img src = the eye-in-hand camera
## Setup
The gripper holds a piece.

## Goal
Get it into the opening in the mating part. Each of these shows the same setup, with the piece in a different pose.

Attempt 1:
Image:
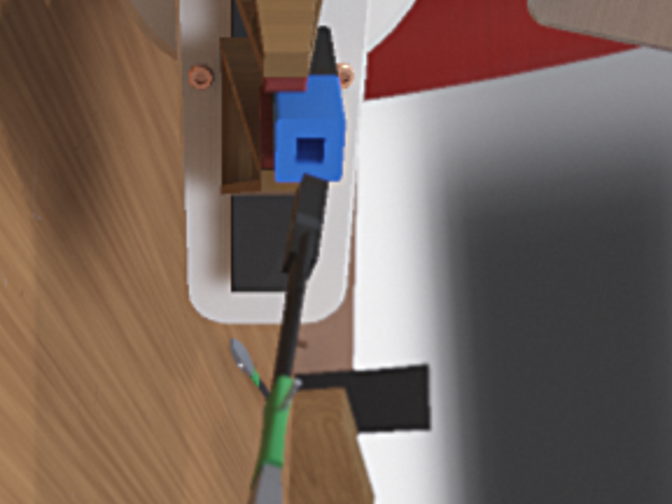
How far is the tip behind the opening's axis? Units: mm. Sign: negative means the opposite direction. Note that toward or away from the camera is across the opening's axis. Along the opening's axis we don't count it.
-2.7

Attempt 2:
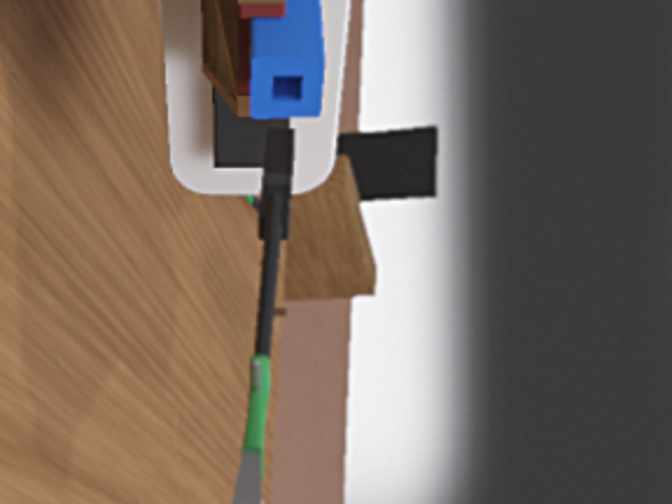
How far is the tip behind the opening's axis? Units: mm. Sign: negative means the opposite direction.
-3.2

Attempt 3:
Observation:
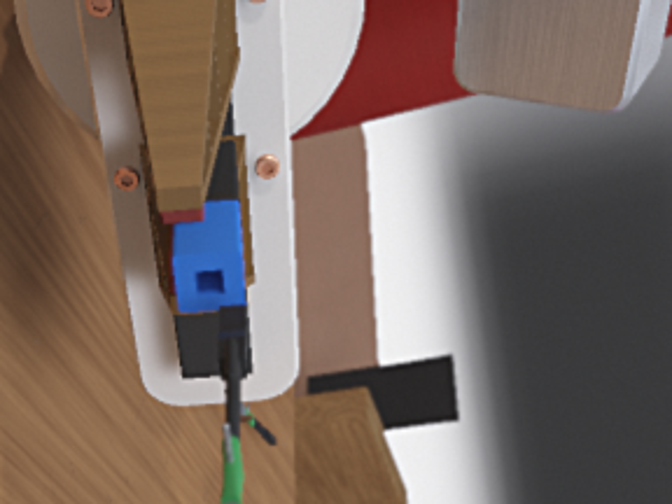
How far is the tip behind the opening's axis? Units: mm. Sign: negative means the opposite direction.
4.7

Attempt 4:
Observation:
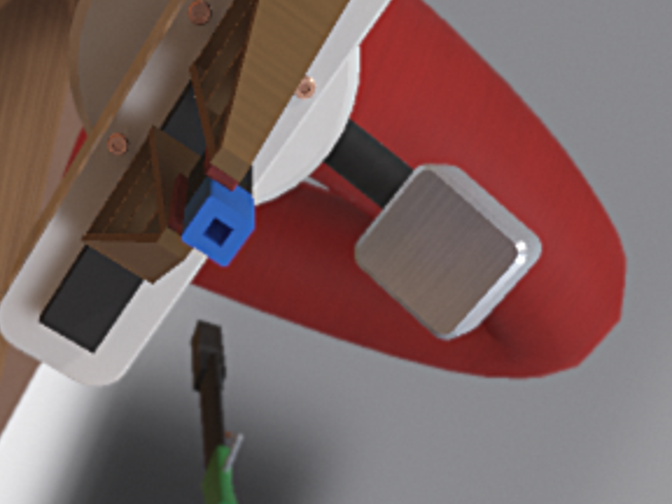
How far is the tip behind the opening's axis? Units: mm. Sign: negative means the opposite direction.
-0.1

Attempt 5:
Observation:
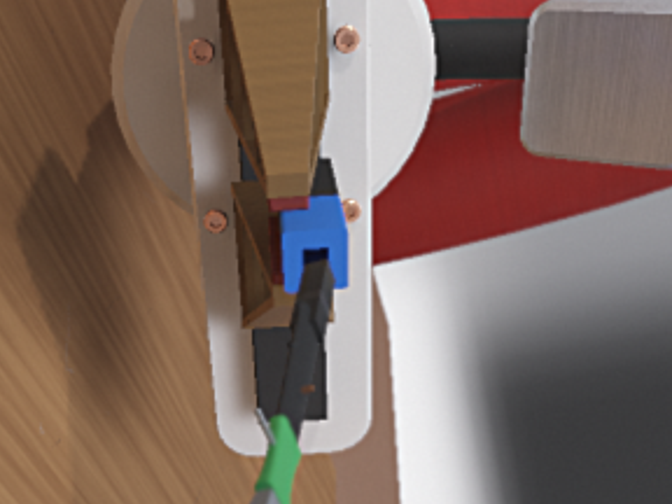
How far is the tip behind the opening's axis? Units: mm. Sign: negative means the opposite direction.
-3.2

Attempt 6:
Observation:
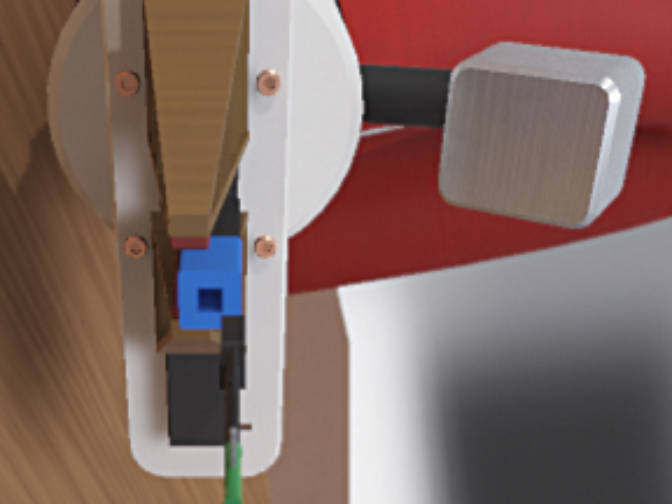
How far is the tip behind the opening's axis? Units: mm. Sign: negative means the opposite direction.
-1.6

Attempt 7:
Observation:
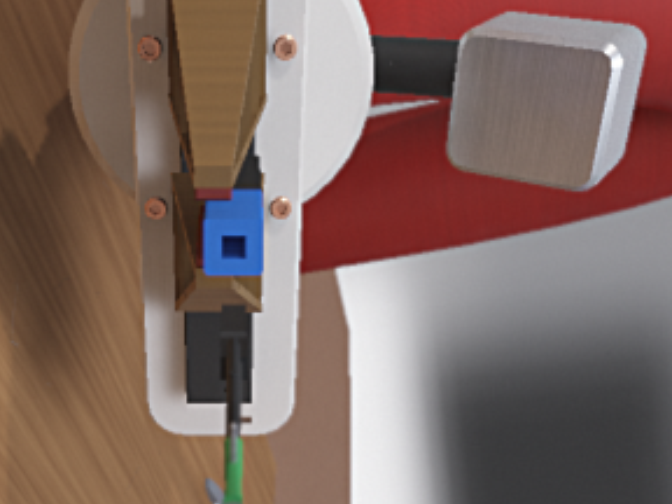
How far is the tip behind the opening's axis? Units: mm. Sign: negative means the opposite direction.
0.0

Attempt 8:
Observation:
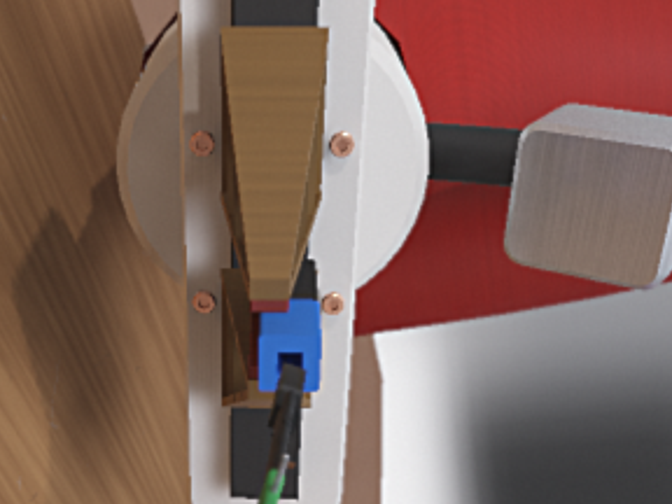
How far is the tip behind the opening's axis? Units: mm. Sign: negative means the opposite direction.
-2.4
